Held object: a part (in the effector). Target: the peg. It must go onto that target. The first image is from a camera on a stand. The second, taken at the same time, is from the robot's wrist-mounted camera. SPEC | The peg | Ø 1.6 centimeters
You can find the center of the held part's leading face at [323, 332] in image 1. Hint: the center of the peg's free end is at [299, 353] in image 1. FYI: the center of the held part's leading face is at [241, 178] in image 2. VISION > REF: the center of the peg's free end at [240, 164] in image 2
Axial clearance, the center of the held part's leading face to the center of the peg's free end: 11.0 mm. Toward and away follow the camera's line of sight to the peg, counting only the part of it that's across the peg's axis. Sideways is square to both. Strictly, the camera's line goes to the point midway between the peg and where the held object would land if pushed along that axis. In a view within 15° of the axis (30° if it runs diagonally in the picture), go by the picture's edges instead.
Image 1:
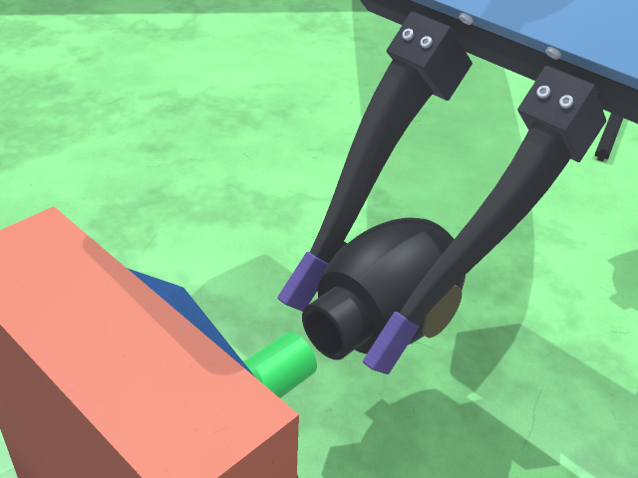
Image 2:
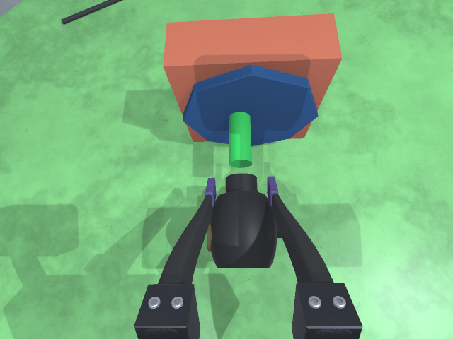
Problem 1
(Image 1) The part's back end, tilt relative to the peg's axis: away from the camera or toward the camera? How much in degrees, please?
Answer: 0°
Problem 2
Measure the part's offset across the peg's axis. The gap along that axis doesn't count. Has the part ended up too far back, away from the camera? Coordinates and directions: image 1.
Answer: No
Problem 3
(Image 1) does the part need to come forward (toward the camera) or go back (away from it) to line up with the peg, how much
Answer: back, 1.5 mm
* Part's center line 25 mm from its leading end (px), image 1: [373, 297]
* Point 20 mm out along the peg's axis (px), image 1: [341, 323]
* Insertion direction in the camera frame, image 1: [-0.70, 0.42, -0.57]
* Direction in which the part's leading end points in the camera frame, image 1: [-0.70, 0.42, -0.57]
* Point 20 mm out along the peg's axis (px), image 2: [241, 191]
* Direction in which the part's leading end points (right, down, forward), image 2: [-0.01, -0.94, 0.34]
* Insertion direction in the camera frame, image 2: [-0.01, -0.94, 0.34]
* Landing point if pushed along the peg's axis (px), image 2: [240, 163]
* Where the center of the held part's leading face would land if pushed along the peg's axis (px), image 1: [299, 349]
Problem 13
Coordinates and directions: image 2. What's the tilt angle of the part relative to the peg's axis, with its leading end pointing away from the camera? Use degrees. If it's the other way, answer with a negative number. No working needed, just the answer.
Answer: 0
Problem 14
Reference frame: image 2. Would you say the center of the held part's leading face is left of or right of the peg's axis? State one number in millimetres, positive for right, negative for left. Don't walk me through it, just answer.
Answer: 0.0
